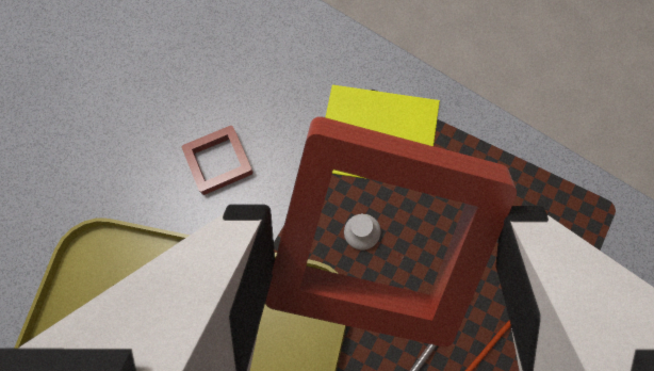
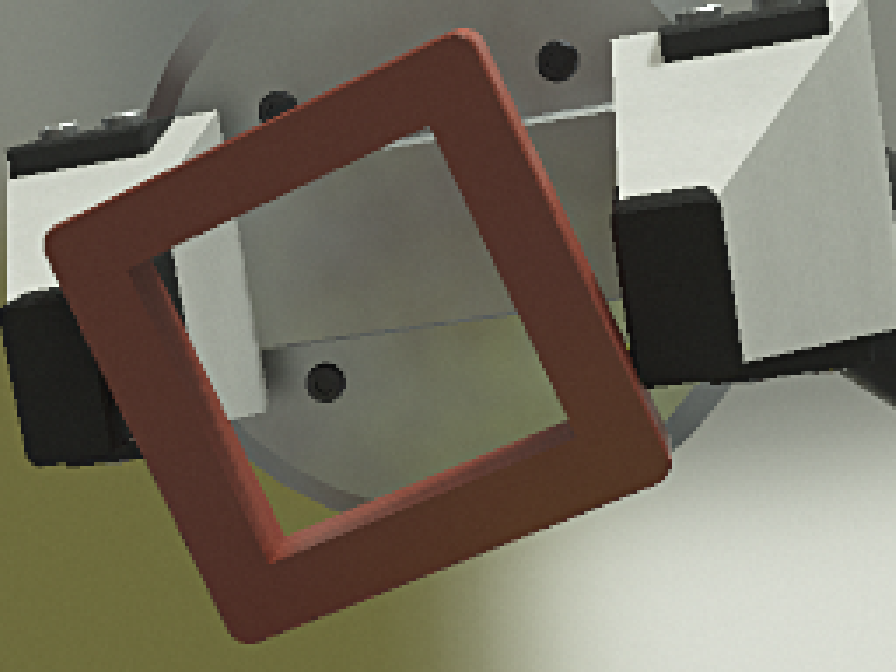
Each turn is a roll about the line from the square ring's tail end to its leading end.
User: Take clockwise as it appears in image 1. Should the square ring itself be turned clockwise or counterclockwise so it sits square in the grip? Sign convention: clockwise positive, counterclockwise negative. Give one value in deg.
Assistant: -16
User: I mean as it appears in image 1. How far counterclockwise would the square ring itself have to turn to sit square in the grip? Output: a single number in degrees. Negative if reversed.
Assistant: 16
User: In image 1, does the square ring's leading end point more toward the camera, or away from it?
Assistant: Away
